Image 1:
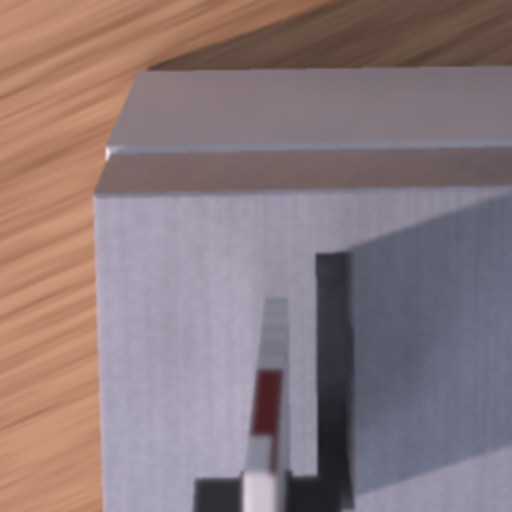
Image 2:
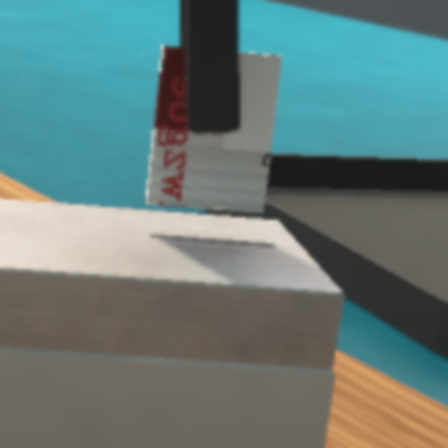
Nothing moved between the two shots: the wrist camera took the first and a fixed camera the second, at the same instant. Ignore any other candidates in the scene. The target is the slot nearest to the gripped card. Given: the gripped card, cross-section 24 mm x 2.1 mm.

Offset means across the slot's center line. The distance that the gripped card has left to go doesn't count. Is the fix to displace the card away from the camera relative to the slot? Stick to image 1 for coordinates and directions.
No

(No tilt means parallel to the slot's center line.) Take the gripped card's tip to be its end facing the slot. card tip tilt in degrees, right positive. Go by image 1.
3

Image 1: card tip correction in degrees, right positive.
-3

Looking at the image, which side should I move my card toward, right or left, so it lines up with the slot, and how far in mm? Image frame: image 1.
Right, 5.6 mm

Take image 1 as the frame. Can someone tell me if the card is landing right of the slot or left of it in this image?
It's landing left of it.
